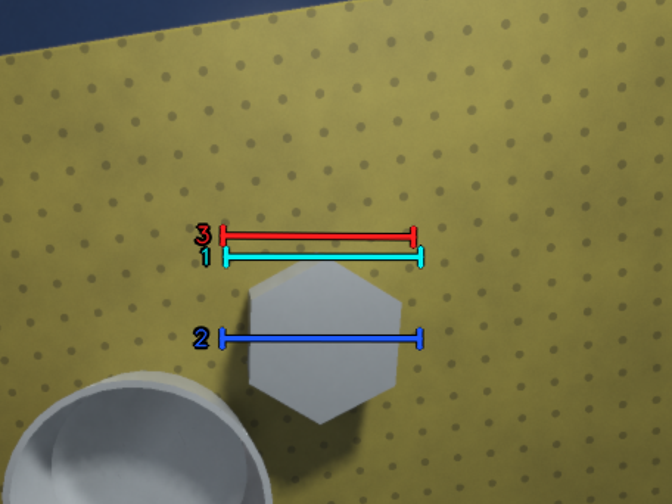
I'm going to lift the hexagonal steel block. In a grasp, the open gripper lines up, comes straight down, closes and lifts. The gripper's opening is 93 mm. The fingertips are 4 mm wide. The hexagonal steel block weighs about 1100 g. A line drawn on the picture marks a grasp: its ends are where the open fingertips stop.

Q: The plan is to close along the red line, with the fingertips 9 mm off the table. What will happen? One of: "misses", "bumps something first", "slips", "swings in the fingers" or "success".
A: misses
